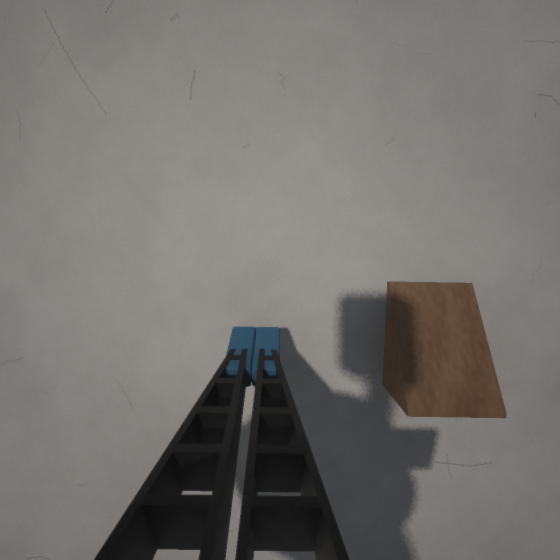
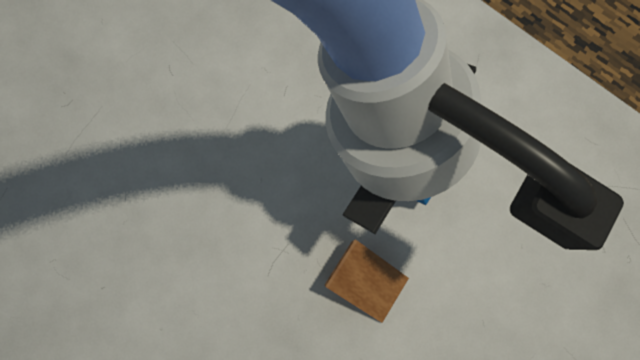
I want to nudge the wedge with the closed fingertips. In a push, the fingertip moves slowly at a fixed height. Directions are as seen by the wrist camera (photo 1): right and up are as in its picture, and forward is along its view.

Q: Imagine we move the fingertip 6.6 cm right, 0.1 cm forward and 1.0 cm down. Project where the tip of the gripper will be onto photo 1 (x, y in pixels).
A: [403, 355]

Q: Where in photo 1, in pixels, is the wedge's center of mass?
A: [434, 355]

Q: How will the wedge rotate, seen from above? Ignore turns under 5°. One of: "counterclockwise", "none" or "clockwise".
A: none
